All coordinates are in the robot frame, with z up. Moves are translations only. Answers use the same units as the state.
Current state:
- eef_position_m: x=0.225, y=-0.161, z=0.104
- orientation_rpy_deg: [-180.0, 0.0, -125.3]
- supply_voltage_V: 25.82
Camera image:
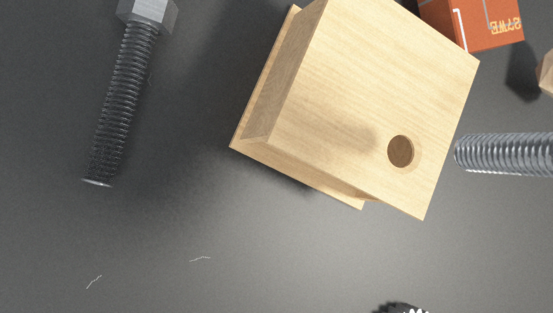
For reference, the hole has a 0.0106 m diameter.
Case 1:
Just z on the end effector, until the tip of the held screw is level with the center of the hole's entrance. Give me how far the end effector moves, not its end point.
x=0.000, y=0.000, z=-0.025
